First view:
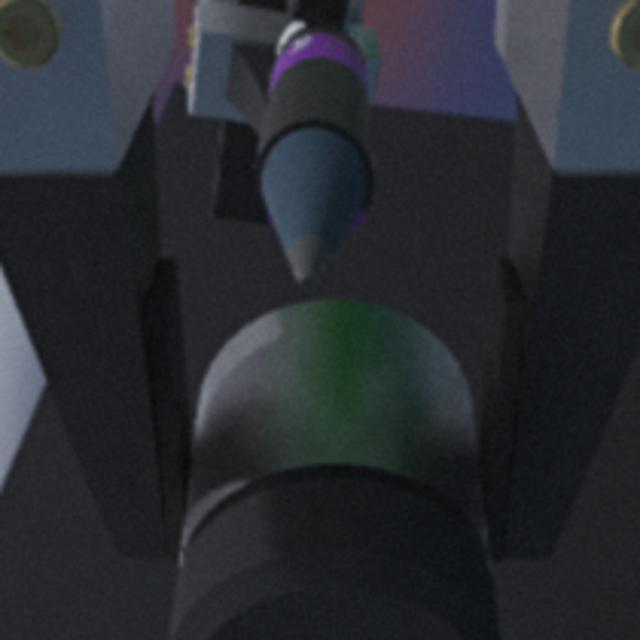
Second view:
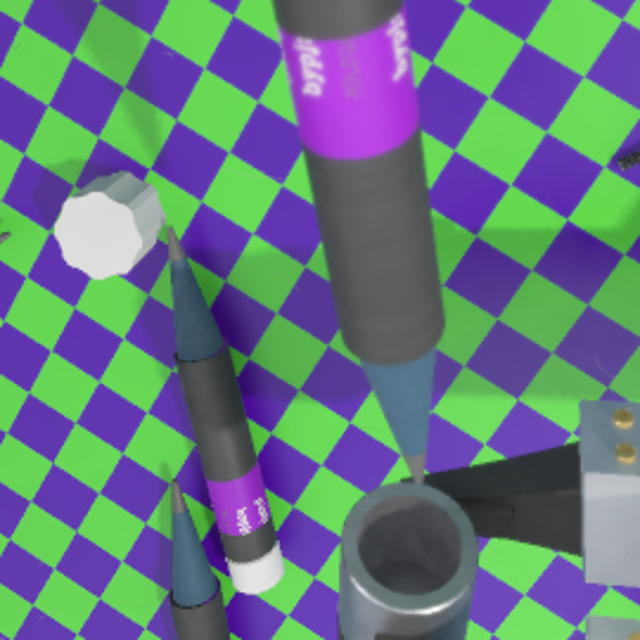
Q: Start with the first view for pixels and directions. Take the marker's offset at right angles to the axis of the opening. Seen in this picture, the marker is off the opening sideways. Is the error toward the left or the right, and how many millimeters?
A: Toward the left, 3 mm
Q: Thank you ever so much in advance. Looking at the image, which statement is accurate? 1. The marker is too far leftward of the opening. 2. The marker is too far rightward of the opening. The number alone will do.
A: 1
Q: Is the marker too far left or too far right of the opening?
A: left
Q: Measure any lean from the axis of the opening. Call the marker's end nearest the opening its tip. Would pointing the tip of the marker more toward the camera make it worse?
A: Yes
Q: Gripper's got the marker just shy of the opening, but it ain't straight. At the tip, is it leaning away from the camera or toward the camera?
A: Toward
